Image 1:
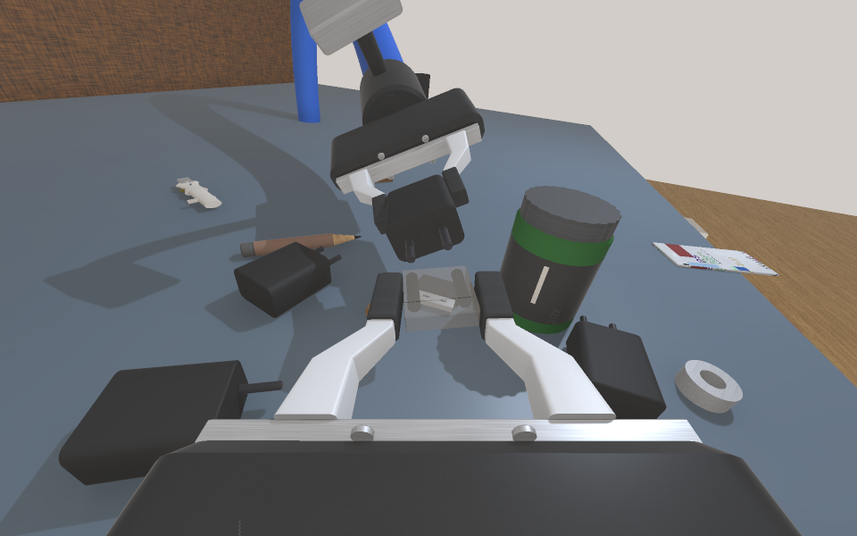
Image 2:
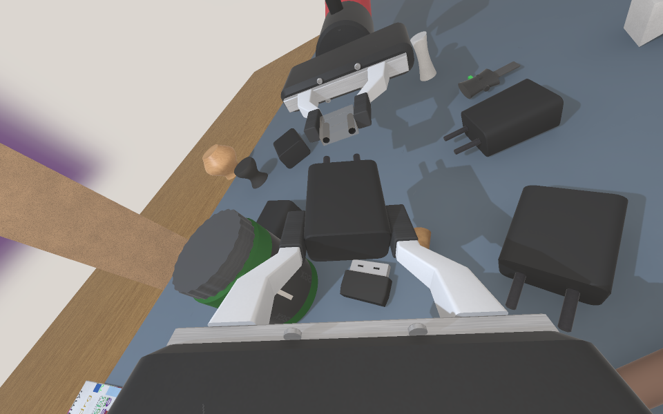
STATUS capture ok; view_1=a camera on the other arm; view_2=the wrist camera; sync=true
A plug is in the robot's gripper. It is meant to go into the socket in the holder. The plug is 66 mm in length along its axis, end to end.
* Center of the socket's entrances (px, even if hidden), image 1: [434, 275]
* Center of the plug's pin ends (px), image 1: [429, 253]
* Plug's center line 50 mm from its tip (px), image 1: [421, 210]
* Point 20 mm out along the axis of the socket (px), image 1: [429, 250]
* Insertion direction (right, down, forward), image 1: [0.10, 0.56, -0.83]
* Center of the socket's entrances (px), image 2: [339, 135]
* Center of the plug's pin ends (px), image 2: [341, 156]
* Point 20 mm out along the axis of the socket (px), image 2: [340, 154]
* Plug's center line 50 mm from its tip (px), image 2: [345, 220]
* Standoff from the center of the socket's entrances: 20.4 mm
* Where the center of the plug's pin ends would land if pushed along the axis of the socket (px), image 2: [340, 137]
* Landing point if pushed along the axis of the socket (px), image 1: [434, 279]

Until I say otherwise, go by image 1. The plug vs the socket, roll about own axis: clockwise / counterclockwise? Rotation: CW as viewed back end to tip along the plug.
Clockwise

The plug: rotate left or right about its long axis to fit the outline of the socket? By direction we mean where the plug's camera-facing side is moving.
Right

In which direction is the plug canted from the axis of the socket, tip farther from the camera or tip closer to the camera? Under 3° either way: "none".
none

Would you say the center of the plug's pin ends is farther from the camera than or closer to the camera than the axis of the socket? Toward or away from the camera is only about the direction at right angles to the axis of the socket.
Farther

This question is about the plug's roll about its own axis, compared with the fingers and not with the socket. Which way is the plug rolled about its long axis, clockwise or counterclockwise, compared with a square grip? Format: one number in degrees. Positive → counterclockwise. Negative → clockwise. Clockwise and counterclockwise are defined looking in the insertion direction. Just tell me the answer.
0
